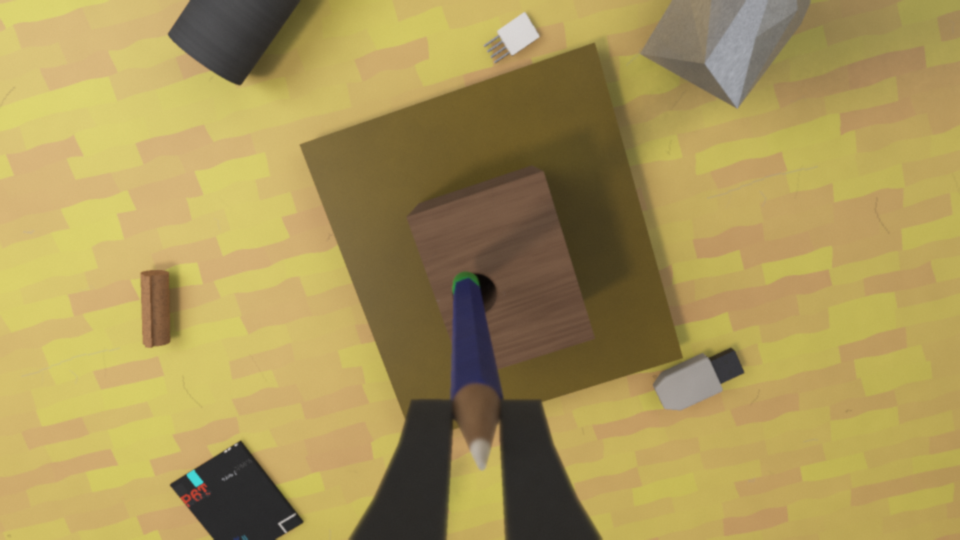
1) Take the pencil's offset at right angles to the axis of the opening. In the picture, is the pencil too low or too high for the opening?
It's too high in the picture.

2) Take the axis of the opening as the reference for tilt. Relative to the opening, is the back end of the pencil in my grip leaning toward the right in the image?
Yes

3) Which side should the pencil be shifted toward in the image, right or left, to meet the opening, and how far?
Right, 3.2 mm

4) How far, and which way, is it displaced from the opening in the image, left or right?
3.2 mm left

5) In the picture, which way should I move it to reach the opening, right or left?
right

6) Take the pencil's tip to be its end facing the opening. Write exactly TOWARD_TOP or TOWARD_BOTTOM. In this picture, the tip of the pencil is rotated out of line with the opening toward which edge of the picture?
TOWARD_BOTTOM

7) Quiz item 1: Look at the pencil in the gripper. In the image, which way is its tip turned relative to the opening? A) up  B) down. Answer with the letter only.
B
